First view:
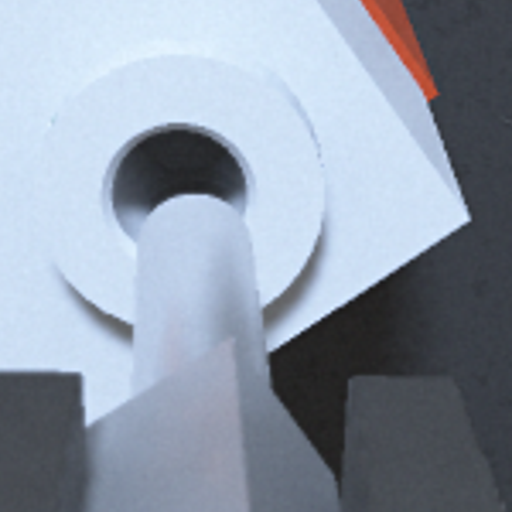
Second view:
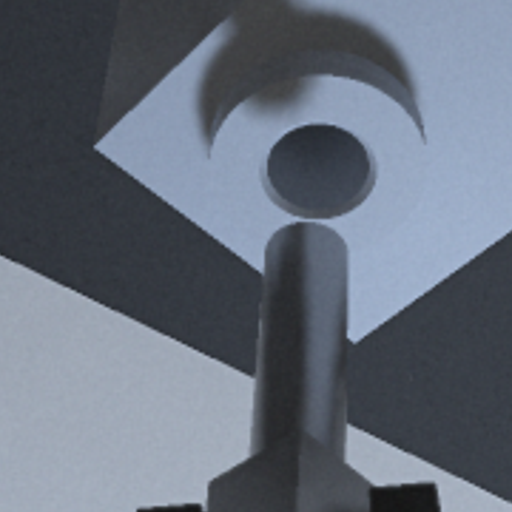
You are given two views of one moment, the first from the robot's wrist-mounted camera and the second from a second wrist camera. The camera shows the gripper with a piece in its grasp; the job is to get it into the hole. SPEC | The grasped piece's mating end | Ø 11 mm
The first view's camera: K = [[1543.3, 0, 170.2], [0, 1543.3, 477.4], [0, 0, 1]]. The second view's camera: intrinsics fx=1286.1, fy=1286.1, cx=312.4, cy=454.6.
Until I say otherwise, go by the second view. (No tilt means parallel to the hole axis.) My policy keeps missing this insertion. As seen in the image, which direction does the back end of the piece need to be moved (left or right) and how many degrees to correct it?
Right, 2 degrees
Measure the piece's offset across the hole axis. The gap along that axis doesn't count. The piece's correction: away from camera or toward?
Toward the camera.
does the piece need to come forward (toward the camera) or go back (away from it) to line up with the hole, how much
forward, 1.3 mm
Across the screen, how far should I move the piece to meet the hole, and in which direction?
1.7 mm to the right
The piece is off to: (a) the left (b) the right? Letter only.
a
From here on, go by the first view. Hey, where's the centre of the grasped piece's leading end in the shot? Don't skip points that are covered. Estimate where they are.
(194, 245)
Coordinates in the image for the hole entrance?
(179, 199)
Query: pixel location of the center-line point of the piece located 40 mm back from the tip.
(204, 450)
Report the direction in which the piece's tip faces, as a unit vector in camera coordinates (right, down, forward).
[-0.01, -0.50, 0.86]
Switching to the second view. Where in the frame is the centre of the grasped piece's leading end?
(306, 250)
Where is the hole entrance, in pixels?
(318, 172)
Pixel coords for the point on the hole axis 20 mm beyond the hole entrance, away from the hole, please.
(320, 264)
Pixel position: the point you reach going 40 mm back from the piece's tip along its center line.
(296, 481)
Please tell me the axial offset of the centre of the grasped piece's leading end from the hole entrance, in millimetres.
15.5 mm
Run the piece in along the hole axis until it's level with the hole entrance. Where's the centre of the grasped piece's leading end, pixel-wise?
(305, 180)
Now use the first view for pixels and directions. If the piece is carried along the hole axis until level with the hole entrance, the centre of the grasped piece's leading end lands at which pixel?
(197, 190)
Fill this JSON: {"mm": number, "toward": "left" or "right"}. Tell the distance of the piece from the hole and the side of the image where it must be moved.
{"mm": 1.8, "toward": "left"}
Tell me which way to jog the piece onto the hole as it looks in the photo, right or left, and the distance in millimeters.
Left, 1.8 millimeters
